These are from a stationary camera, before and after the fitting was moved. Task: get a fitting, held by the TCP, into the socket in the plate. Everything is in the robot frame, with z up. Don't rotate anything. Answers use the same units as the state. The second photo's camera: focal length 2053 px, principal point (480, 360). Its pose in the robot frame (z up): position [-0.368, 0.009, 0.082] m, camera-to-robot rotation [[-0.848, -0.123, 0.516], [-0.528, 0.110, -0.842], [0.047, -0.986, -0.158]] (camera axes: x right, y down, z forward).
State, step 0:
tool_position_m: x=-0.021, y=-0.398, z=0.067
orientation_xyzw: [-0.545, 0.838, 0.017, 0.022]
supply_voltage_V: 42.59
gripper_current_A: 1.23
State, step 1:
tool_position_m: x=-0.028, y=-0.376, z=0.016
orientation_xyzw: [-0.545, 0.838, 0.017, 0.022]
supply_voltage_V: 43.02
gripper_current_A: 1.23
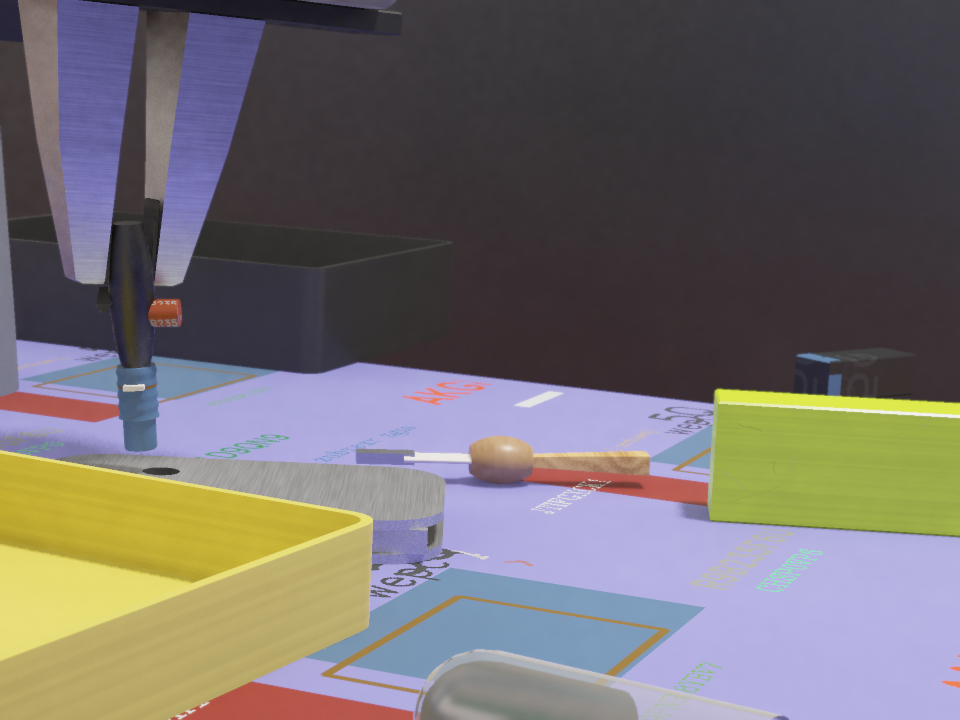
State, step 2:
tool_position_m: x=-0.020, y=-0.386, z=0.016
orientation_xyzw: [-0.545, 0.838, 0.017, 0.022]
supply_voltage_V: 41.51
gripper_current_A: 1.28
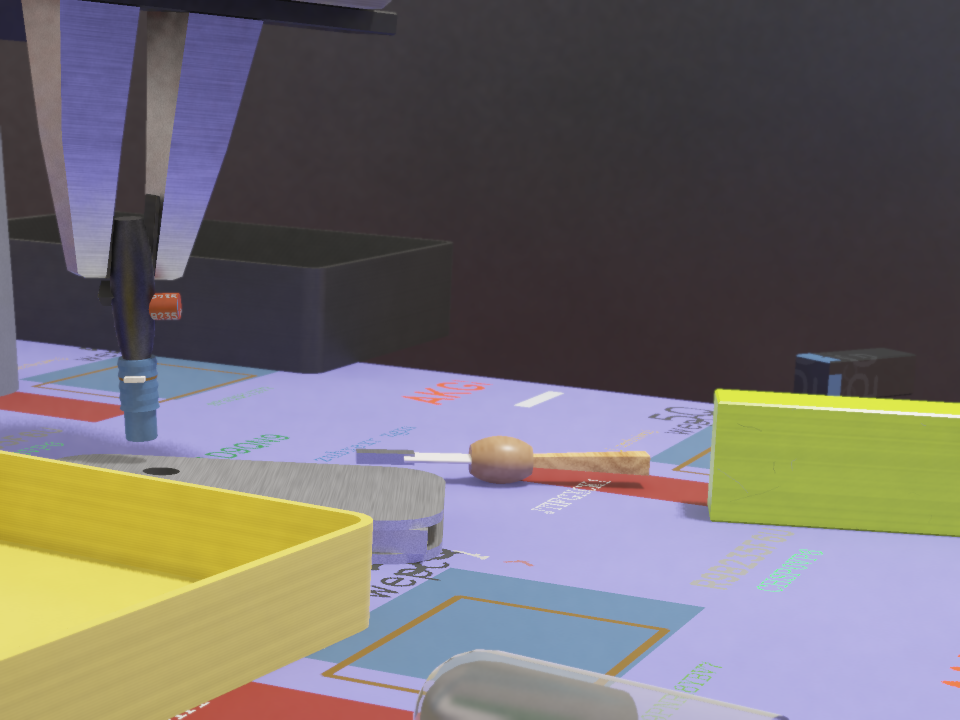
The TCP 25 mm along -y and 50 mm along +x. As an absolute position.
x=0.030, y=-0.411, z=0.016

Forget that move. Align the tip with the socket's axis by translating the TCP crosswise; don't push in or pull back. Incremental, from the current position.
x=-0.011, y=0.005, z=0.000

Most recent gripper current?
1.28 A
